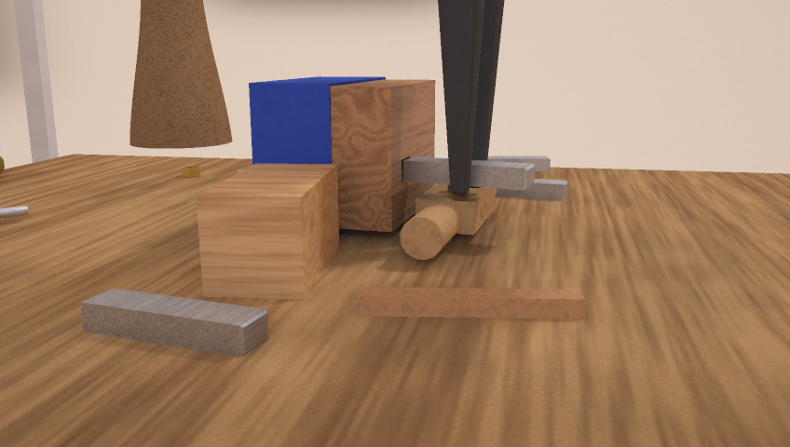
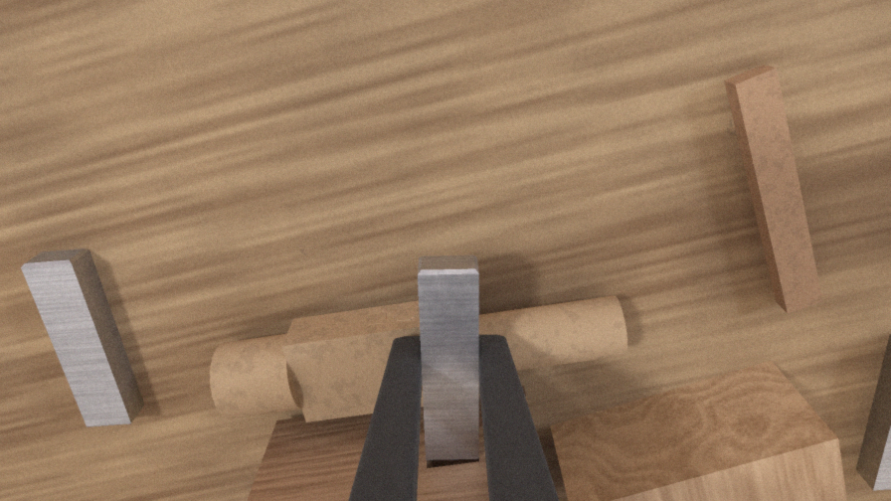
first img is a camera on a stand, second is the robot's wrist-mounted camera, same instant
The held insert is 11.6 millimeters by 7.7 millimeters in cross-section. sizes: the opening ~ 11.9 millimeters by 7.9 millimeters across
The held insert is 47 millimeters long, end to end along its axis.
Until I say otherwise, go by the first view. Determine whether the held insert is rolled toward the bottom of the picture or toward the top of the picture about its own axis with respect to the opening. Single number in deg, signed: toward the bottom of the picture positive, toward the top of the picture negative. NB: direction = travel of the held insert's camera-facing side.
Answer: 0

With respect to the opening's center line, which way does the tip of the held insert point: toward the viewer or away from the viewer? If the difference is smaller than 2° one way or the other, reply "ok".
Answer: Away

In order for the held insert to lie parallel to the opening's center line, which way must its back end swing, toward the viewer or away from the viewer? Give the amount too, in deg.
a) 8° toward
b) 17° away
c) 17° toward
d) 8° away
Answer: d

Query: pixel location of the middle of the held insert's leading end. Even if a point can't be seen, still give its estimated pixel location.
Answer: (408, 168)

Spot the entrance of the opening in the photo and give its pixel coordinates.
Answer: (405, 168)

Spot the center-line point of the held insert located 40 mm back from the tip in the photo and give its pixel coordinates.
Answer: (511, 175)

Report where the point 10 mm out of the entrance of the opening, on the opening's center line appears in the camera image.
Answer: (431, 169)

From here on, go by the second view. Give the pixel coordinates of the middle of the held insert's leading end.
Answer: (451, 449)

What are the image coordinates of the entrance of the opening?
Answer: (452, 452)

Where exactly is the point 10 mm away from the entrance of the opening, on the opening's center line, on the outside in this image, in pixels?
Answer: (445, 417)

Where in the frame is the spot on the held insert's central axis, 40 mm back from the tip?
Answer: (448, 293)

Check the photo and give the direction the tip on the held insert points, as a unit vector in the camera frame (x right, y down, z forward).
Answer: [0.02, 0.91, 0.41]

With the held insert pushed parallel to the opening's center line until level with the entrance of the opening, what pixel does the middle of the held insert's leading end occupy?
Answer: (452, 452)

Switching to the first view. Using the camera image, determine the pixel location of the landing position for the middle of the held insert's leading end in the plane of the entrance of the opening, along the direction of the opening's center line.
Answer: (405, 168)
